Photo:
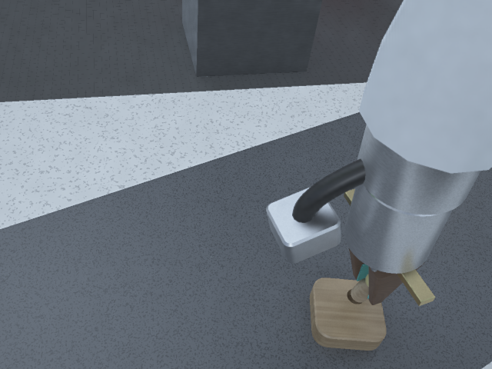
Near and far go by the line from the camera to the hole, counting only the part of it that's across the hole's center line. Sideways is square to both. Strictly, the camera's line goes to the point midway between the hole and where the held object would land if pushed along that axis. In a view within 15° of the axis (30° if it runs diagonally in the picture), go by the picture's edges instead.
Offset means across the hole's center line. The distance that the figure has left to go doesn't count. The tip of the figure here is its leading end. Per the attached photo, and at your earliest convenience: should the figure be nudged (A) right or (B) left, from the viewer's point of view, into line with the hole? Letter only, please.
B
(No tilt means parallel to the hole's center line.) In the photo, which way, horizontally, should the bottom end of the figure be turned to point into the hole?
Right
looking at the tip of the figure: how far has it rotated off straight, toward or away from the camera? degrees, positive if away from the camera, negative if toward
+6°
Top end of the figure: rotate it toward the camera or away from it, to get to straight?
Away
